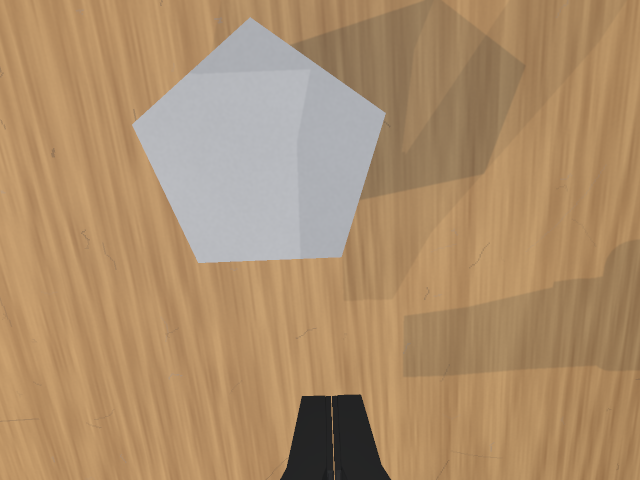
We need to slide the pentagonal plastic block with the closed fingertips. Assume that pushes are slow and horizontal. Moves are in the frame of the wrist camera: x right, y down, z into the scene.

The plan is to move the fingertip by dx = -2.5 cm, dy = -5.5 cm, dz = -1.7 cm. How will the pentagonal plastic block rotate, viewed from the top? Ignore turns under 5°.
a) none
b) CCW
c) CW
c

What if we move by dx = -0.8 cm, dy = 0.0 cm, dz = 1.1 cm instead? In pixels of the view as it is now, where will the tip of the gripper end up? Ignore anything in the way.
(301, 412)

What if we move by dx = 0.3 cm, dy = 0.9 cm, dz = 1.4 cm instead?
(342, 443)

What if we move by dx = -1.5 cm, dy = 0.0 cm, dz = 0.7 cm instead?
(271, 418)

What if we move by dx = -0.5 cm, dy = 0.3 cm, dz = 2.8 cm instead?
(313, 402)
